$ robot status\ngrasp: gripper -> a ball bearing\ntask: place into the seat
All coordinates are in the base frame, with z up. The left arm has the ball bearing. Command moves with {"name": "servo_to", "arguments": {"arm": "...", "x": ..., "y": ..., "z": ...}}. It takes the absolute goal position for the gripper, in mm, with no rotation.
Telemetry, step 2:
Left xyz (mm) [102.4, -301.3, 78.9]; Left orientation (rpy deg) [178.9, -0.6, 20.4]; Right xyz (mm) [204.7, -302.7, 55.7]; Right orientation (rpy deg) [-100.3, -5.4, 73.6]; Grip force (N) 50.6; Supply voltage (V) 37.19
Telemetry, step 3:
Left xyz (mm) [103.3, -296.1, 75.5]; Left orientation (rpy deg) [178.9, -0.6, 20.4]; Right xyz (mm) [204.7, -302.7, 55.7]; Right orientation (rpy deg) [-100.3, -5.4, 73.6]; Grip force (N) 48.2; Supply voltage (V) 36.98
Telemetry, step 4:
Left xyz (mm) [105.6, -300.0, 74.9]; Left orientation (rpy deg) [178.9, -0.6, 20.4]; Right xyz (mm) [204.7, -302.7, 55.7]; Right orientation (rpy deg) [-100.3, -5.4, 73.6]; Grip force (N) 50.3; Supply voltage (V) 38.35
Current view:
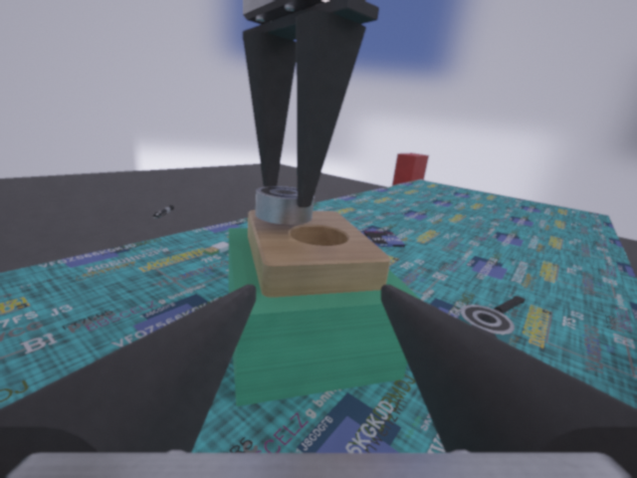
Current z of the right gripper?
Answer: 55.7

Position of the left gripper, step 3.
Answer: [103.3, -296.1, 75.5]

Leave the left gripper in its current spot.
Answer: {"name": "servo_to", "arguments": {"arm": "left", "x": 105.6, "y": -300.0, "z": 74.9}}
